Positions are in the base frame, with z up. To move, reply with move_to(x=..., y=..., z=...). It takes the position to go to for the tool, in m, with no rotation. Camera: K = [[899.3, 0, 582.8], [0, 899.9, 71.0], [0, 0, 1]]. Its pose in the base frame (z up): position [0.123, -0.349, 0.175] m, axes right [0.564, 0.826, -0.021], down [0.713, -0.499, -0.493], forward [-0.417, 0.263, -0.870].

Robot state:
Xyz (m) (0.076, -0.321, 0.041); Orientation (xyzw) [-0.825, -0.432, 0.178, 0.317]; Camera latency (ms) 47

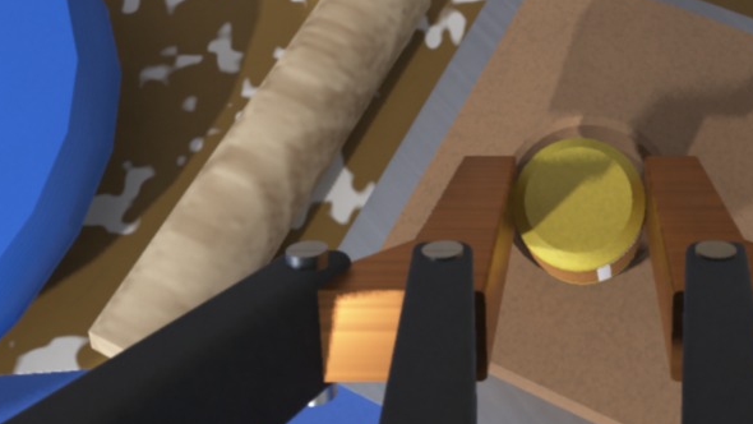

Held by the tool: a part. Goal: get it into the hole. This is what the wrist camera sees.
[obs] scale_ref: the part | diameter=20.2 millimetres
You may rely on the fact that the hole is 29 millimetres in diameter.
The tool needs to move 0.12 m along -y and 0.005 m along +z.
move_to(x=0.076, y=-0.441, z=0.046)

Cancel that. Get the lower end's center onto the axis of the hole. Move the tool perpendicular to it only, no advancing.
move_to(x=0.070, y=-0.317, z=0.041)
